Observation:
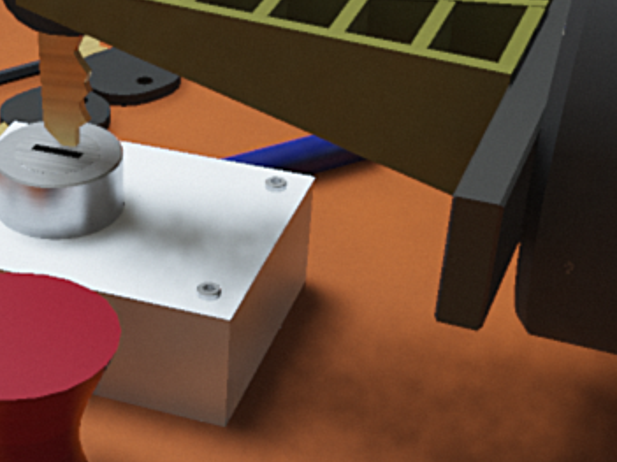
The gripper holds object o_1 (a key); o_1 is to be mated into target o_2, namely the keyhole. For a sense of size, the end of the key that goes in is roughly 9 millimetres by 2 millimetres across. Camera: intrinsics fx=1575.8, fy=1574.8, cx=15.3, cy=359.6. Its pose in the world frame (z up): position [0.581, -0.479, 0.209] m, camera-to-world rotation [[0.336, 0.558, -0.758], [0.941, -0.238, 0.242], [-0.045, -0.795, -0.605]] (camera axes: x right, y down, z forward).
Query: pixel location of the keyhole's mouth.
(57, 151)
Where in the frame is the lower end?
(70, 143)
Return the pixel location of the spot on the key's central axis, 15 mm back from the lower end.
(65, 61)
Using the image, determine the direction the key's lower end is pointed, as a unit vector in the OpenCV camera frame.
[0.07, 0.86, 0.51]
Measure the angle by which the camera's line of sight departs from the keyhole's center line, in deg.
60°
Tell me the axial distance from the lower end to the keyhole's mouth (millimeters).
1.3 mm
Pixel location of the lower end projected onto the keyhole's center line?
(57, 145)
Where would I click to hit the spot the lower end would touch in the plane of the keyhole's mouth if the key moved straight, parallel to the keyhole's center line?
(70, 150)
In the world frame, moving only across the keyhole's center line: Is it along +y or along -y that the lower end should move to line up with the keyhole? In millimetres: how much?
-y, 2.3 mm
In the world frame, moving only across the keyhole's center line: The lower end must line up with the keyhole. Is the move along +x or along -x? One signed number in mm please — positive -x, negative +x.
0.6
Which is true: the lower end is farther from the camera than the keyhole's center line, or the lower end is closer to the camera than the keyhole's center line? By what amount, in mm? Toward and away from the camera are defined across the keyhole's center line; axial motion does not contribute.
farther, 0.3 mm
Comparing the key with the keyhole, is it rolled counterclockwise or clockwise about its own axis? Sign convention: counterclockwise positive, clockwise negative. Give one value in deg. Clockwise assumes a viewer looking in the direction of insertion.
-1
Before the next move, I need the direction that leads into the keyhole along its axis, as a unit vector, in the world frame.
[0.00, 0.00, -1.00]
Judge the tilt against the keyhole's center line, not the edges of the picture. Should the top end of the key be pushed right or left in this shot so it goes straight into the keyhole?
Right.
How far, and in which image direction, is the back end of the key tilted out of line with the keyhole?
2° to the left
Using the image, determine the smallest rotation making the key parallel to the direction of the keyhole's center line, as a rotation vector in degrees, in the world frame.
[1, 7, 0]
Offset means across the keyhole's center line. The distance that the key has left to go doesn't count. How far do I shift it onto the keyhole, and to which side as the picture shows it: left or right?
2.4 mm to the left
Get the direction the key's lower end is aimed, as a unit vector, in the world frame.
[0.11, -0.01, -0.99]
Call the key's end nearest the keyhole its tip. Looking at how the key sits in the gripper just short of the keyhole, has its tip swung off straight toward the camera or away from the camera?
Its tip has swung 6° toward the camera.
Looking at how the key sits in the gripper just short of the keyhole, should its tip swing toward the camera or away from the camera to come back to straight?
Its tip should swing 6° away from the camera.
